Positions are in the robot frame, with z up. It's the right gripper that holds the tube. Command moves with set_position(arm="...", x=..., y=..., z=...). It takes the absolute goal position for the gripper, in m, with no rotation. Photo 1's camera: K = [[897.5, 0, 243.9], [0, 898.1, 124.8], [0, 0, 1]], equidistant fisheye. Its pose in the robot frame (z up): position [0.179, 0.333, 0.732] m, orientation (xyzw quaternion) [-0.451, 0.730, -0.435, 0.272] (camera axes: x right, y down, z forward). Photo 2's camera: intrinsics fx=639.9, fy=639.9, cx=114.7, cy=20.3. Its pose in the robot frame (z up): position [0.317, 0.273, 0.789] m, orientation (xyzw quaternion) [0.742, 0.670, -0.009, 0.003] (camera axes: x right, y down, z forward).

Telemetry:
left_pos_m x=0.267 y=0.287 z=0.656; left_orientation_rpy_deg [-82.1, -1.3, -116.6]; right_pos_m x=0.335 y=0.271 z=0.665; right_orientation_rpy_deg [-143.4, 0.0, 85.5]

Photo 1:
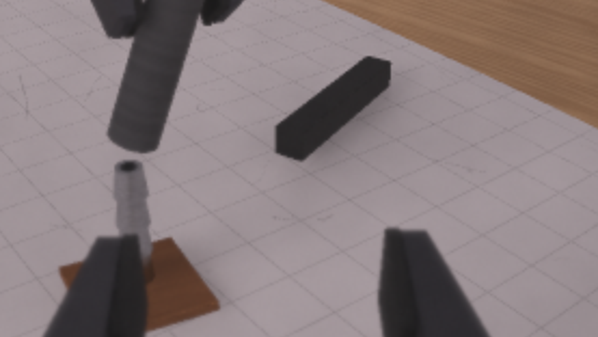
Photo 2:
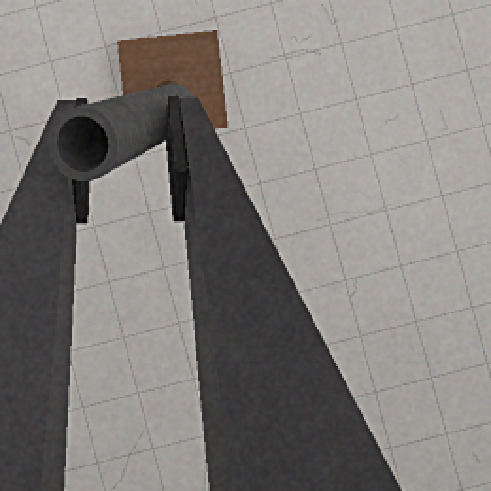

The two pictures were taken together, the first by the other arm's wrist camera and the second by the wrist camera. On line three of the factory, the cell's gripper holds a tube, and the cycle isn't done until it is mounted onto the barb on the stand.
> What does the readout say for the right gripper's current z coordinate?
0.665
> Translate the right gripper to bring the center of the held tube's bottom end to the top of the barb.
set_position(arm="right", x=0.336, y=0.272, z=0.658)
